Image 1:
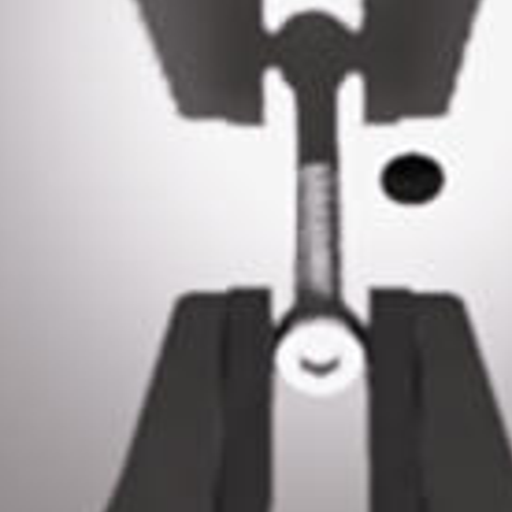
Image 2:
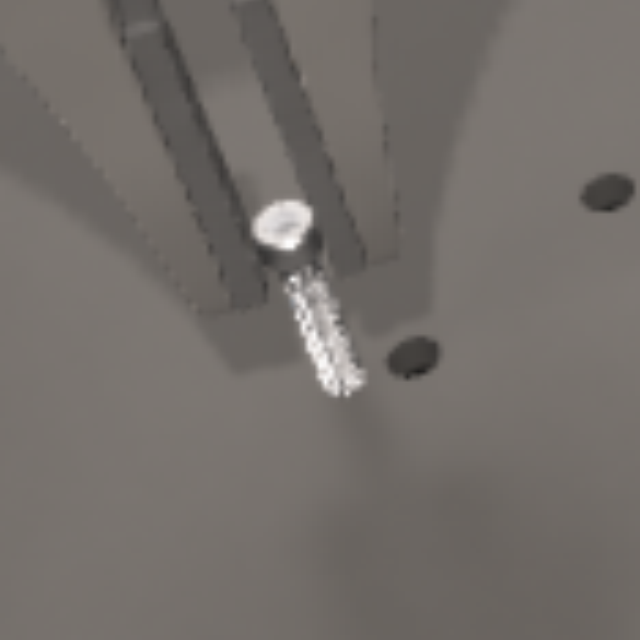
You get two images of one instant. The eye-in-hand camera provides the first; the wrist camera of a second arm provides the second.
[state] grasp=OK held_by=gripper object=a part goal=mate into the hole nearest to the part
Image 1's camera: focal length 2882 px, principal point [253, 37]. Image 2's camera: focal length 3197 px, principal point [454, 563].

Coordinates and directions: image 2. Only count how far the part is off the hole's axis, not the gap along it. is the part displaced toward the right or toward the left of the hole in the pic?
toward the left
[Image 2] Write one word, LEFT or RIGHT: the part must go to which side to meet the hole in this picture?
RIGHT
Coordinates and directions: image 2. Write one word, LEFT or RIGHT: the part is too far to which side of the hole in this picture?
LEFT
